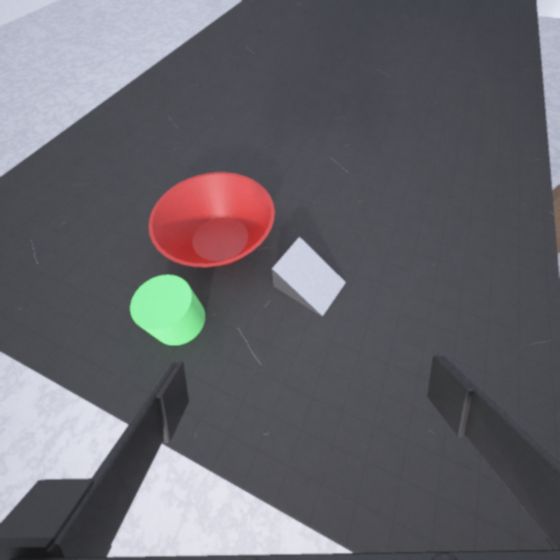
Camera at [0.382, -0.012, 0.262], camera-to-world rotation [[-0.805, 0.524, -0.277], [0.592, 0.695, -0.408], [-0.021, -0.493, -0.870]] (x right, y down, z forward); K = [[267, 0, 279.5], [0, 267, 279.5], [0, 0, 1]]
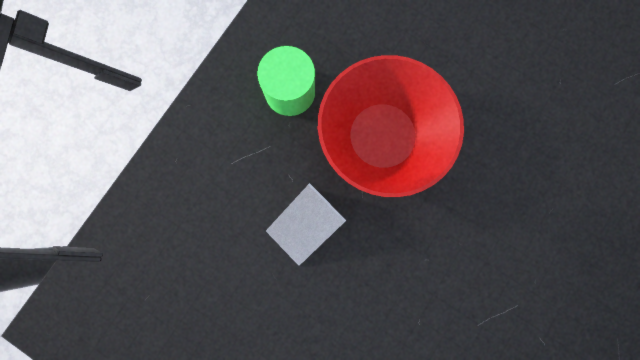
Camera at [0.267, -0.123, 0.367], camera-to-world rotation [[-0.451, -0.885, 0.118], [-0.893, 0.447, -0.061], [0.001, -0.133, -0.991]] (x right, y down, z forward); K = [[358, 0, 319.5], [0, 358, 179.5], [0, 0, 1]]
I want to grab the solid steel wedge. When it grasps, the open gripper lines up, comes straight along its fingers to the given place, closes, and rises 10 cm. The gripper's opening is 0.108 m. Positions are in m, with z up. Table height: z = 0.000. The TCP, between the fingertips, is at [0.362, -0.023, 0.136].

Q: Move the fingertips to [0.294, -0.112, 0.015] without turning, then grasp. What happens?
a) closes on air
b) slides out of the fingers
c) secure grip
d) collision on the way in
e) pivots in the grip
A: b

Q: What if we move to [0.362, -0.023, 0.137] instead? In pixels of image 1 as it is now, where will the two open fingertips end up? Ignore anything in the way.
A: [185, 381] and [430, 375]

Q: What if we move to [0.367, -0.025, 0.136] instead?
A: [174, 383] and [417, 377]

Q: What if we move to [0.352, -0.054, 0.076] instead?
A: [207, 348] and [361, 344]

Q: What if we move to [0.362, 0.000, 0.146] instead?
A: [205, 429] and [491, 423]
